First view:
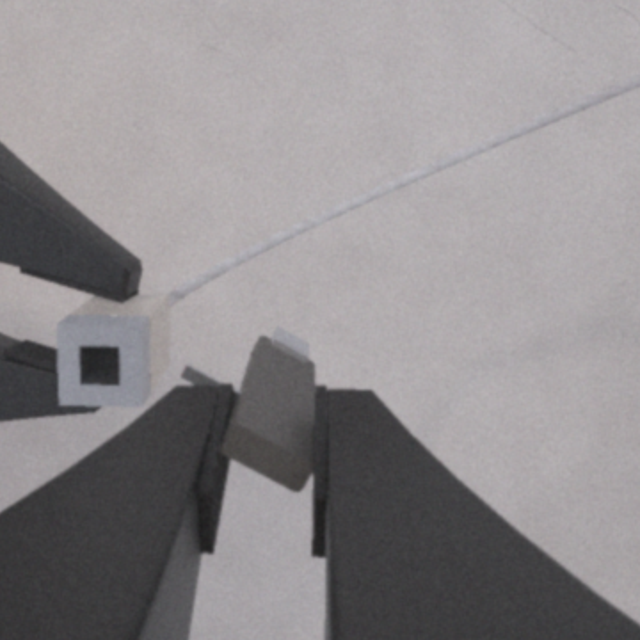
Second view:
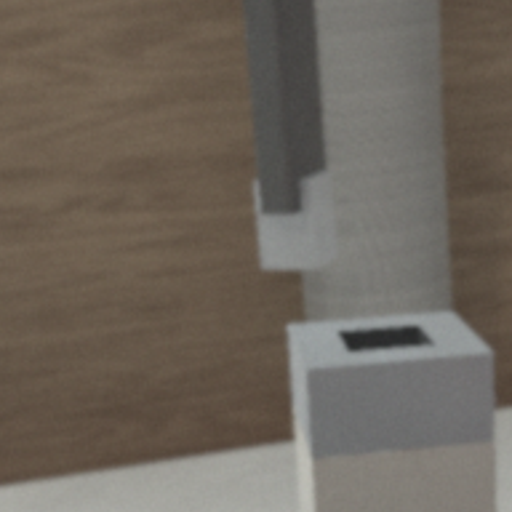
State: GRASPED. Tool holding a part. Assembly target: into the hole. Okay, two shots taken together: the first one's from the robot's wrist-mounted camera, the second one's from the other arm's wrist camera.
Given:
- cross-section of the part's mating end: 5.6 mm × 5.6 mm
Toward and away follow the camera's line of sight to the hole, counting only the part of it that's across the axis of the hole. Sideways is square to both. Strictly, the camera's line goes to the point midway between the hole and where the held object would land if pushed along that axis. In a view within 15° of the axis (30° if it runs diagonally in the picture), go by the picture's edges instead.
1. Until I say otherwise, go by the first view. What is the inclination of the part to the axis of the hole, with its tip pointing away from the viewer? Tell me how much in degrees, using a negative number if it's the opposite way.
1

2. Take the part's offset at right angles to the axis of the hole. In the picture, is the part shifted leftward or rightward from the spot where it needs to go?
It's shifted rightward.

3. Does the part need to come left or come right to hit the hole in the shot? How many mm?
Left, 24 mm

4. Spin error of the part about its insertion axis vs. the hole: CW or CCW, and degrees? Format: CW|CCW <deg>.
CW 28

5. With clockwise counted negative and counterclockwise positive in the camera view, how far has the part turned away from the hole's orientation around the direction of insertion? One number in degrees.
-28°

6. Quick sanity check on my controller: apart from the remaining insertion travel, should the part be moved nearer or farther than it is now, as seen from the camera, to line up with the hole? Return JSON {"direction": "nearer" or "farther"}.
{"direction": "farther"}

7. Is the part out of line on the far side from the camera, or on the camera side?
On the camera side, 17 mm.

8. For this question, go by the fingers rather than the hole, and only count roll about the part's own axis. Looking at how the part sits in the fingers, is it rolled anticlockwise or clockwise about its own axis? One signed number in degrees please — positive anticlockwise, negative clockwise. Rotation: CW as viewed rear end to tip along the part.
-28
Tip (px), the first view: (284, 349)
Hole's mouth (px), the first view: (99, 365)
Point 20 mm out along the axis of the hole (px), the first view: (59, 409)
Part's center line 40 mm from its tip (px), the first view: (269, 445)
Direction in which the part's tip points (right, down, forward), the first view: [0.04, -0.15, 0.99]
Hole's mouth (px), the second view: (385, 337)
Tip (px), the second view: (300, 263)
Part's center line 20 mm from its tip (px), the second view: (283, 49)
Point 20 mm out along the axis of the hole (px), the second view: (372, 62)
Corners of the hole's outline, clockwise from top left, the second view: (337, 331), (418, 324), (435, 344), (348, 352)
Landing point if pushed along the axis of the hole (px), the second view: (300, 268)
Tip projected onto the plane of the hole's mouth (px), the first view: (285, 348)
